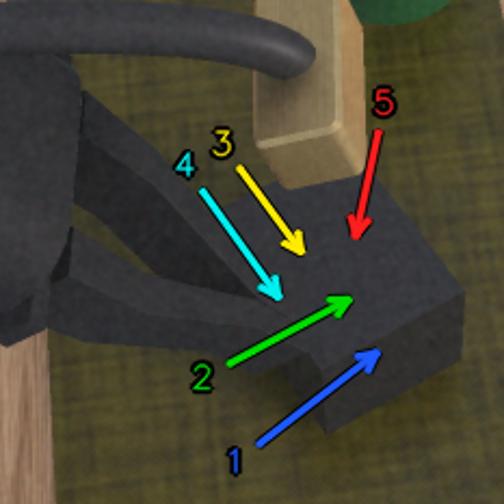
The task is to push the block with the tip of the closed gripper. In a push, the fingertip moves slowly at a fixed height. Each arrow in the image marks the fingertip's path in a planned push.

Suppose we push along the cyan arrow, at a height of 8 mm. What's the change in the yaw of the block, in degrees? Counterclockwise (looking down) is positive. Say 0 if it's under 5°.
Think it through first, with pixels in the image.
The push goes from (202, 190) to (278, 296).
In the image, it goes mostly down.
The center of mass is at (338, 288). Projected to the push's height, it's at (339, 311).
The push's line passes left of the center of mass.
Pushing down, left of the center of mass, turns it counterclockwise.
Answer: 15
